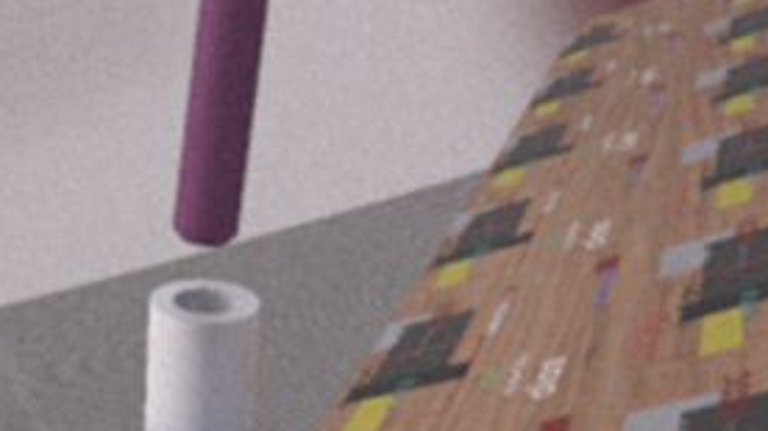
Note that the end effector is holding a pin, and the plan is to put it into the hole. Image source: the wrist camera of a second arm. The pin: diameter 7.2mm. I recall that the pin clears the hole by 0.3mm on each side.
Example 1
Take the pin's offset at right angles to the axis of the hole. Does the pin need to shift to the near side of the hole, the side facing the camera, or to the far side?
far

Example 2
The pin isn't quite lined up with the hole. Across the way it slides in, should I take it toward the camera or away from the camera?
away

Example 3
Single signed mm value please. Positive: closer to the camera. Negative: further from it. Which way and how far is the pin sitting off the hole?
10

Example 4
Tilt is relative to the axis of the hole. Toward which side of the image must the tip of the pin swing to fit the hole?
Right
